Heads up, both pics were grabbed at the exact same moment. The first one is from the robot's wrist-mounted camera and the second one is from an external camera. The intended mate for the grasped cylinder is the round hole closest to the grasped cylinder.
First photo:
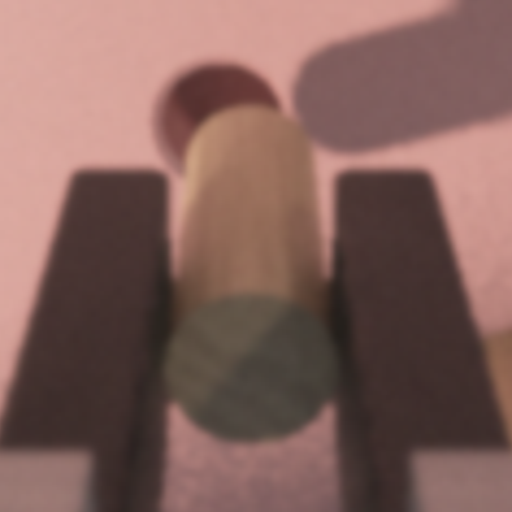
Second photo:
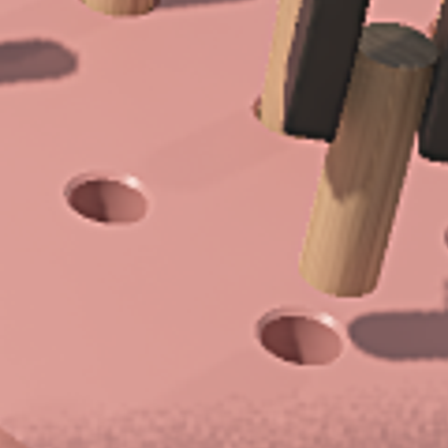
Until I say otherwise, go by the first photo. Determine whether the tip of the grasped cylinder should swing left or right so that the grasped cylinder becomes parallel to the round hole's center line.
right
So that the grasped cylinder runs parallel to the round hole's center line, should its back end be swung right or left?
left
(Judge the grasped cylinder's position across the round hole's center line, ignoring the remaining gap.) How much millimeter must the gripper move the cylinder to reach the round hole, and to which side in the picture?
2.9 mm to the left
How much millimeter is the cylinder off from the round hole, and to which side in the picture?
2.9 mm to the right
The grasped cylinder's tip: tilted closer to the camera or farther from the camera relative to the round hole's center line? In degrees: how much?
1° farther
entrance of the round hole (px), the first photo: [222, 124]
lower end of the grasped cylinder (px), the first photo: [251, 167]
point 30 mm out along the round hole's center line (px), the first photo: [195, 269]
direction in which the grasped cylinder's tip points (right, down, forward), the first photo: [0.00, -0.39, 0.92]
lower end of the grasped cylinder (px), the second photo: [338, 273]
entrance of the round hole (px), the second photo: [302, 335]
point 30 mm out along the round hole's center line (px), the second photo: [340, 142]
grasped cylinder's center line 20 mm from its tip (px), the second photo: [371, 143]
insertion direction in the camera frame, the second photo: [-0.08, 0.82, 0.57]
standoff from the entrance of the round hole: 10.4 mm
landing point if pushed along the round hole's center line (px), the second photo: [325, 338]
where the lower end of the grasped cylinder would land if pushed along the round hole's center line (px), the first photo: [257, 124]
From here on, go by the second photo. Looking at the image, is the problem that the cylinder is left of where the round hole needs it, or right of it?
It's right of it.
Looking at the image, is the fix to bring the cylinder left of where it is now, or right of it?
The fix is to bring it left.
